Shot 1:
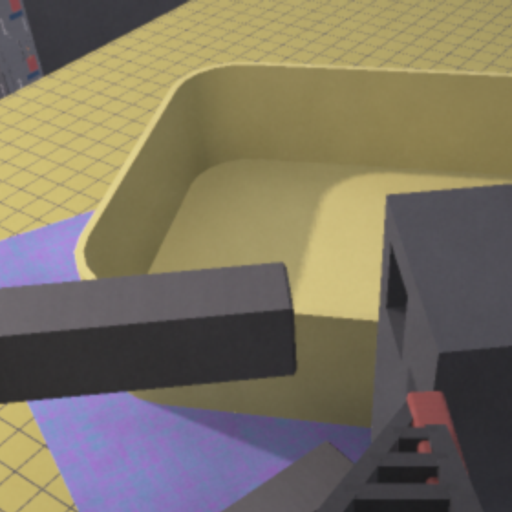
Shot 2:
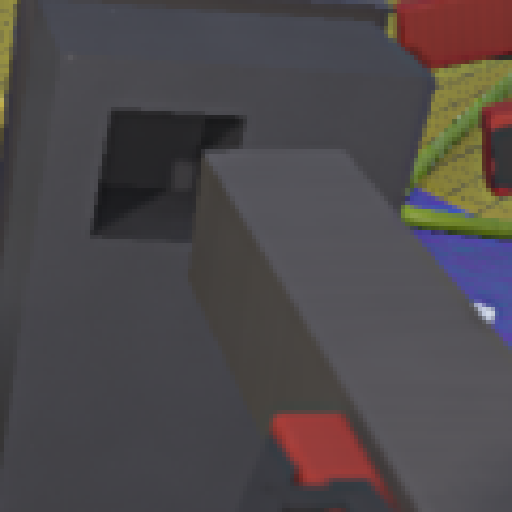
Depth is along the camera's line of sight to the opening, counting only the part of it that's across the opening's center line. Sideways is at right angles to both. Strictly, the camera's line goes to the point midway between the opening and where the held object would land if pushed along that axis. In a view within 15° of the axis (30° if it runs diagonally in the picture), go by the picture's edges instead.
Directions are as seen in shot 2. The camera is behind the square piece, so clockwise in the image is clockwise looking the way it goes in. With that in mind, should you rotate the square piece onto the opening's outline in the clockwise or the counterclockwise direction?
Rotate it in the clockwise direction.
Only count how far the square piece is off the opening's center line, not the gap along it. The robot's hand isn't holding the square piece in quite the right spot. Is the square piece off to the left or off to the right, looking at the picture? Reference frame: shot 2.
It's off to the right.
